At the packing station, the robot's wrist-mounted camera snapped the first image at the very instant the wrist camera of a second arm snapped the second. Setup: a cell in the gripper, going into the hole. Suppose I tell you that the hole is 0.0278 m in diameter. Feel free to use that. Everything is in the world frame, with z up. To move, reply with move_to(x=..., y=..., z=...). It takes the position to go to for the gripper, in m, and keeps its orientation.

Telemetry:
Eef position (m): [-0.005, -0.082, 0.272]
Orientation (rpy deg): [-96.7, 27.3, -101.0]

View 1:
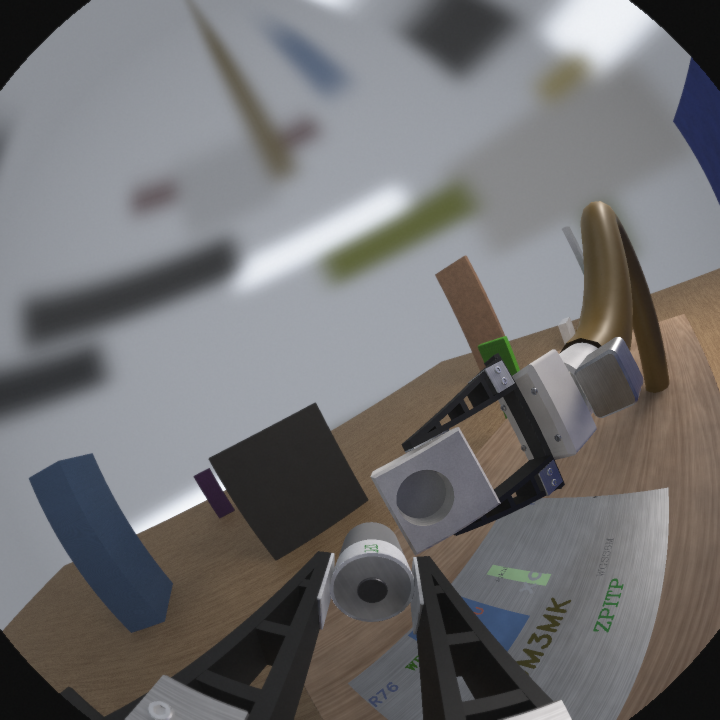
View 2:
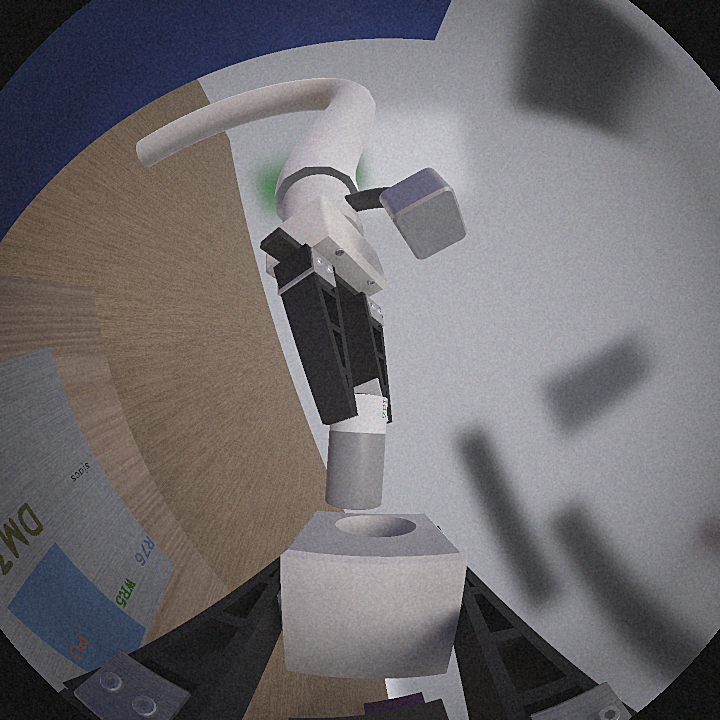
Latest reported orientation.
[-96.7, 27.3, -101.0]
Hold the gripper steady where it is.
move_to(x=-0.005, y=-0.082, z=0.272)
